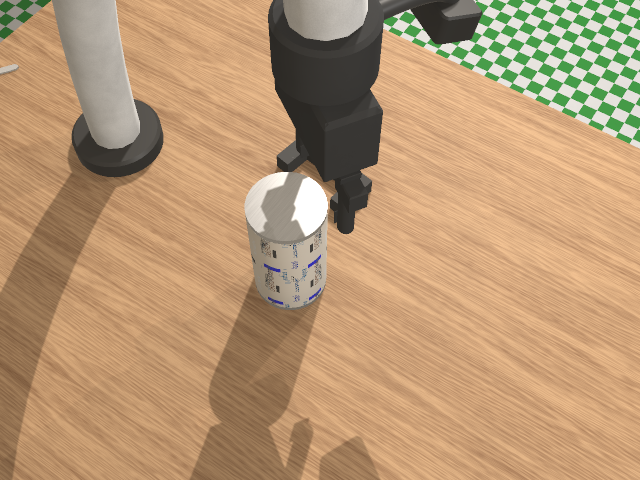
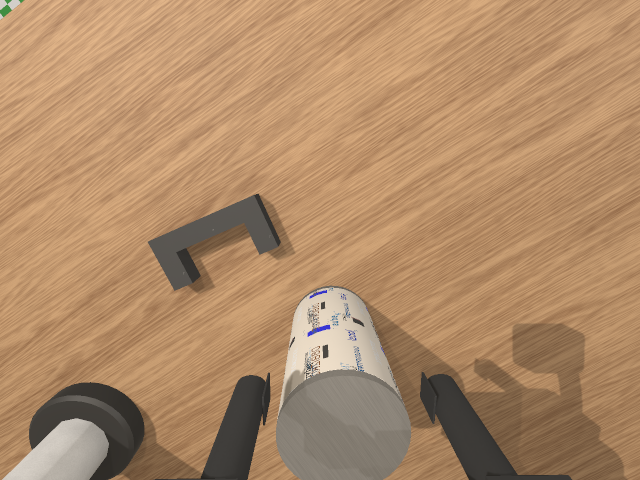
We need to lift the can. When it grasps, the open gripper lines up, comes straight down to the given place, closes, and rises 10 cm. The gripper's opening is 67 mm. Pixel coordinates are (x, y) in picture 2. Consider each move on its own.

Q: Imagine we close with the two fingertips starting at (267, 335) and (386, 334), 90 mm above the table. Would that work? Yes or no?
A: No

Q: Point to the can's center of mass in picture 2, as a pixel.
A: (335, 362)

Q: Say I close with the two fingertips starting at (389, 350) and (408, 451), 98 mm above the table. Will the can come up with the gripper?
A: No.
